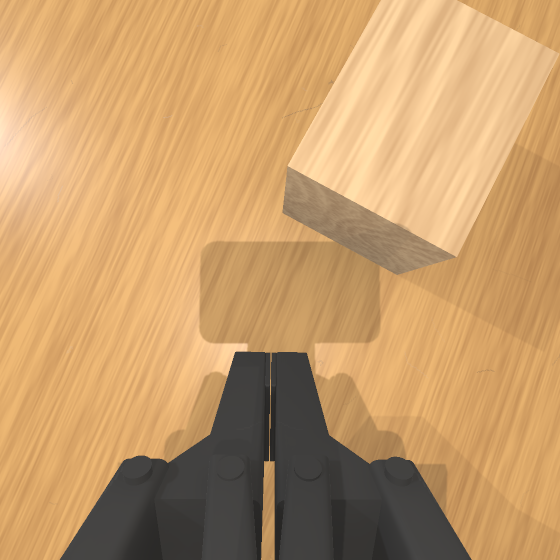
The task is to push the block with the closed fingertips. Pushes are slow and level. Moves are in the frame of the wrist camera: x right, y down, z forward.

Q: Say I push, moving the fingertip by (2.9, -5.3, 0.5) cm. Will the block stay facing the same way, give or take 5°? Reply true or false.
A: true

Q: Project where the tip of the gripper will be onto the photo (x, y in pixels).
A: (370, 200)

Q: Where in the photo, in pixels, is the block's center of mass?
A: (397, 146)

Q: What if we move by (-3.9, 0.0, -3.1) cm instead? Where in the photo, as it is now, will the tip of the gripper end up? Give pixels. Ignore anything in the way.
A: (63, 434)
